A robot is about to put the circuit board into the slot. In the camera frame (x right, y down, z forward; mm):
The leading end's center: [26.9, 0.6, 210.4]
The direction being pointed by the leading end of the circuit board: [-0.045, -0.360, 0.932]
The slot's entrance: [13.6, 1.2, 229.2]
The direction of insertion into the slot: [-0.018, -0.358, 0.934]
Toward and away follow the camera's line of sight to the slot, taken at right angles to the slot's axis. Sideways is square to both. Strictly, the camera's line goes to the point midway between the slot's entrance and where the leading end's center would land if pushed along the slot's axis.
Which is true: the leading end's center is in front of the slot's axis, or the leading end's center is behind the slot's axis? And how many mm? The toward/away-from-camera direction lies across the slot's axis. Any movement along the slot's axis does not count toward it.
3 mm in front
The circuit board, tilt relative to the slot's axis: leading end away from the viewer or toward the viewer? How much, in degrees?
1 degree toward
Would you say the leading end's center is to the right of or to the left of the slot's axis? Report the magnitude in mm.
15 mm right
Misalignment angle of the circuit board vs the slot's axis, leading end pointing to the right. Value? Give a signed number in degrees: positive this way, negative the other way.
-1
